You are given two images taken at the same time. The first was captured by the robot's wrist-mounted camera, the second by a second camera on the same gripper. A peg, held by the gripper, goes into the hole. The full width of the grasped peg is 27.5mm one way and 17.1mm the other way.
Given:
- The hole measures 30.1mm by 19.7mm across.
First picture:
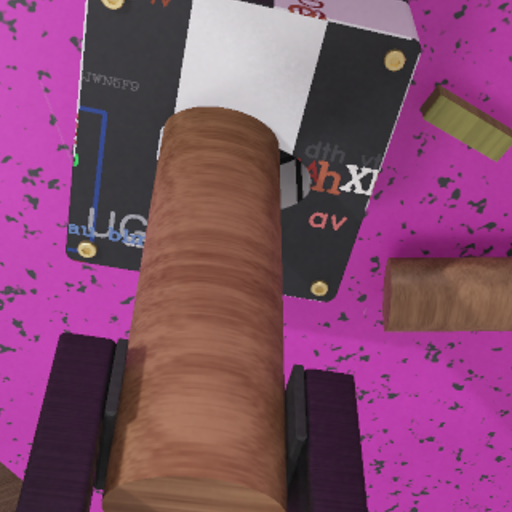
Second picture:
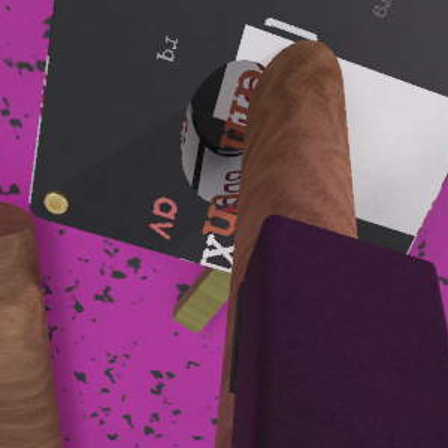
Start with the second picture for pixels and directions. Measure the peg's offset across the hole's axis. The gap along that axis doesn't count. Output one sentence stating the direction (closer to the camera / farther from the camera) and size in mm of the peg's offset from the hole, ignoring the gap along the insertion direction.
The peg is 6.3 mm closer to the camera.
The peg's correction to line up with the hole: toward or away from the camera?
Away
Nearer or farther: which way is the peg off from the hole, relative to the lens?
Nearer
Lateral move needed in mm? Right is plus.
-11.1 mm
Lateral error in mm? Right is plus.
11.1 mm
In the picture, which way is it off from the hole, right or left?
right
